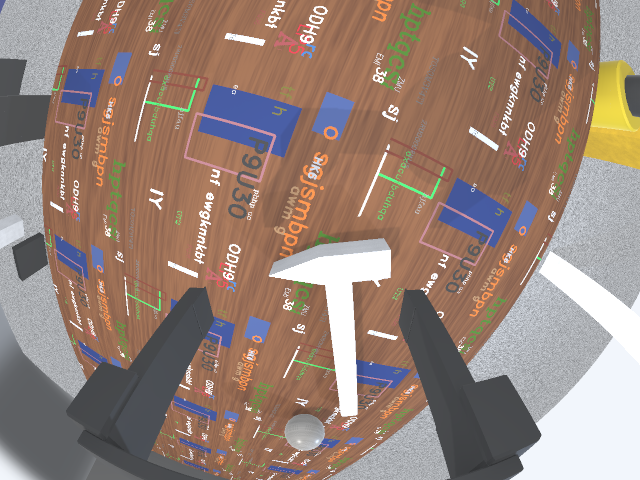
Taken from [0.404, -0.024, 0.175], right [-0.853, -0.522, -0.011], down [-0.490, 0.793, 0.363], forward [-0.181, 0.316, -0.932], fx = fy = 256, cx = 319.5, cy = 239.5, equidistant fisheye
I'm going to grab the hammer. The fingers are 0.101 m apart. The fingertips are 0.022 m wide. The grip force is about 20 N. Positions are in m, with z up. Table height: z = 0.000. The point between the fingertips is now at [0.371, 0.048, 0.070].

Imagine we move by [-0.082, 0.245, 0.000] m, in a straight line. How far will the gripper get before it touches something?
All the way

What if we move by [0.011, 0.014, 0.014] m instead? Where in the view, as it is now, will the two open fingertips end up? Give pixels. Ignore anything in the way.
[176, 324] and [373, 334]

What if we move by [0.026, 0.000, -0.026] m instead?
[190, 258] and [354, 260]

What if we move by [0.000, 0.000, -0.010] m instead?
[216, 293] and [396, 295]

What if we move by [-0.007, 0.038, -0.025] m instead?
[216, 323] and [363, 328]

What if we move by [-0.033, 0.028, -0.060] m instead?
[264, 304] and [390, 303]

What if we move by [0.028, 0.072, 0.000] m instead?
[151, 349] and [288, 367]

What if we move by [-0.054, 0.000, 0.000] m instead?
[297, 347] and [461, 337]

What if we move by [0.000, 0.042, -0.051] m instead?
[218, 302] and [347, 305]
